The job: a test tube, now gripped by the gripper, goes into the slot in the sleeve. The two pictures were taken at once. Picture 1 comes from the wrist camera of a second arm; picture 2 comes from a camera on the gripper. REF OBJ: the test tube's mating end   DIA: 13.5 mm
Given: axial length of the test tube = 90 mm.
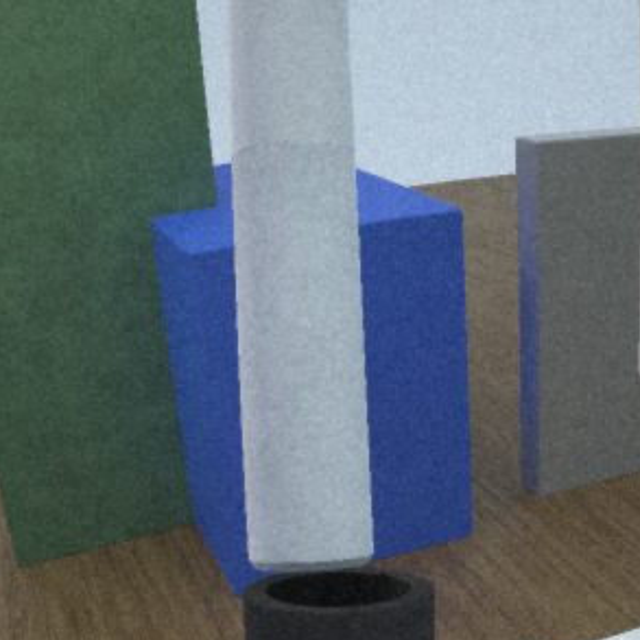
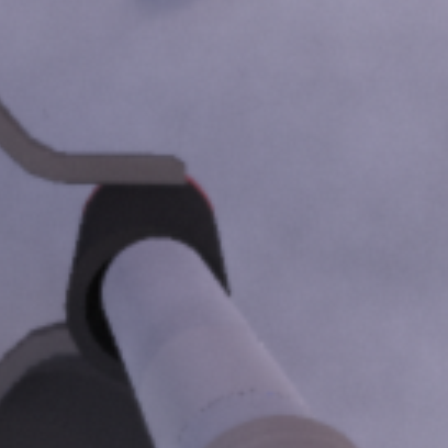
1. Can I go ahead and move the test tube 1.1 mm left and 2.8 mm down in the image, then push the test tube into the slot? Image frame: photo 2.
No. Tilt the test tube's rear end 6 deg left, pivoting on its leading end. Then make that move, and slide it straight in.
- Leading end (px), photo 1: [311, 564]
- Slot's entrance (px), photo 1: [338, 588]
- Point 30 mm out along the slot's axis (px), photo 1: [331, 307]
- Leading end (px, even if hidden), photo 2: [156, 291]
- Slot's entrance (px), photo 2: [148, 308]
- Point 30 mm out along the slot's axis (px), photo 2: [148, 380]
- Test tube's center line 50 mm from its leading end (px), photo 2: [220, 410]
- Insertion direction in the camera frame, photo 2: [-0.12, -0.14, 0.98]
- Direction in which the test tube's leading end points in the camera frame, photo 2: [-0.23, -0.12, 0.97]
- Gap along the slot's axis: 2.5 mm
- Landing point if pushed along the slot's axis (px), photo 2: [156, 286]
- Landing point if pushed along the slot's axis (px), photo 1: [312, 586]
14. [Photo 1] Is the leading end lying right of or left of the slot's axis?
Left
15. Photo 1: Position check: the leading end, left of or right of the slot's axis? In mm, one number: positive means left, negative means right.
2.8
